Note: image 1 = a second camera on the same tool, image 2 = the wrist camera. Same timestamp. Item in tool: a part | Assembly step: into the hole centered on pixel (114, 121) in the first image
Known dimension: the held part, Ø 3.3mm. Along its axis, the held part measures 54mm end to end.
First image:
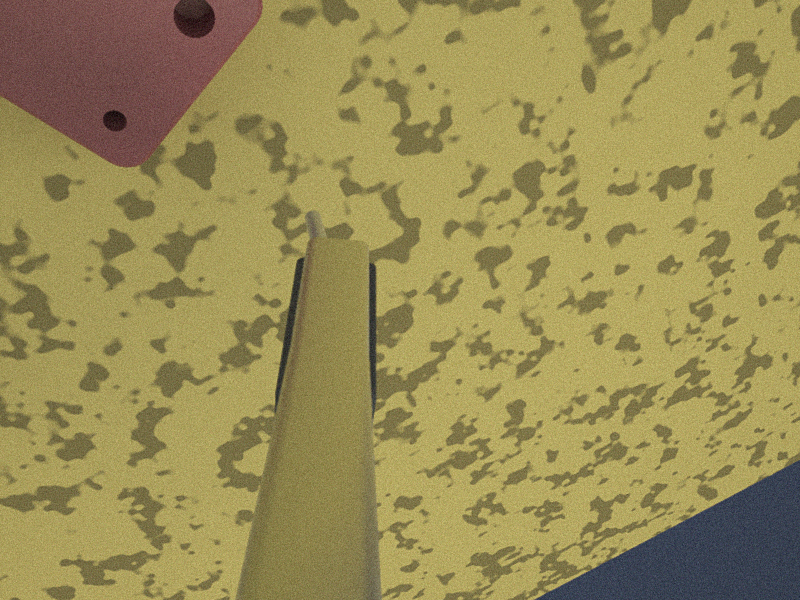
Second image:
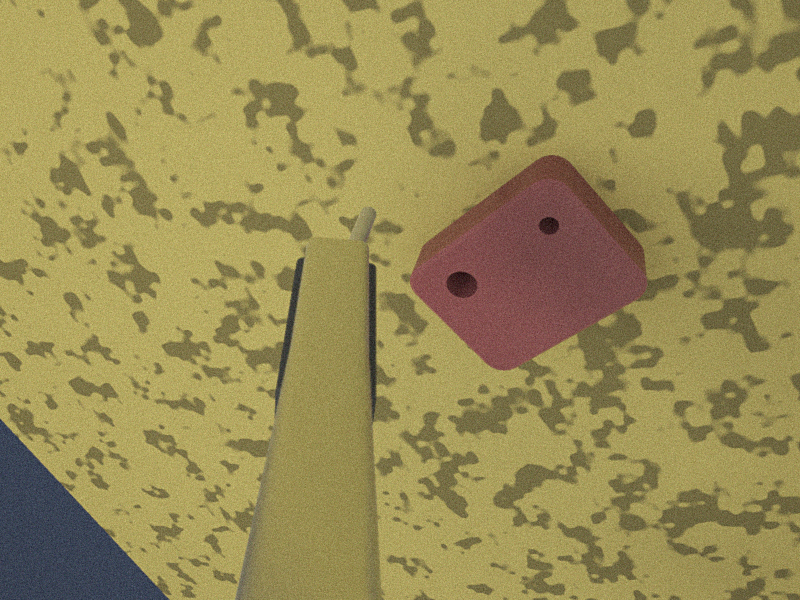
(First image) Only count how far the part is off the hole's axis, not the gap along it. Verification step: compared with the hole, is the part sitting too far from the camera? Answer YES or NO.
YES
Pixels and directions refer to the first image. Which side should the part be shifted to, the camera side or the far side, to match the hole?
The camera side, 12.8 mm.
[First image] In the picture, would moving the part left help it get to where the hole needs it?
Yes
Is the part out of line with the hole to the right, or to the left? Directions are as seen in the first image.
right
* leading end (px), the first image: (312, 216)
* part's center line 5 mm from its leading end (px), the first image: (315, 229)
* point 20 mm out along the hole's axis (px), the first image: (111, 163)
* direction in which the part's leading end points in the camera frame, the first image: [-0.22, -0.58, 0.79]
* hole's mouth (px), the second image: (548, 225)
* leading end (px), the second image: (368, 212)
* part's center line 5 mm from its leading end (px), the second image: (363, 225)
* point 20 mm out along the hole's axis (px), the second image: (543, 271)
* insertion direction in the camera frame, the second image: [0.22, -0.56, 0.80]
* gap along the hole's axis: 26.8 mm
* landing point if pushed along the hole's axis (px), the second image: (398, 158)
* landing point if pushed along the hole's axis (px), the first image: (292, 158)
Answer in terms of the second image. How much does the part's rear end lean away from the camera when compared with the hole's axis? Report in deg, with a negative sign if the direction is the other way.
1
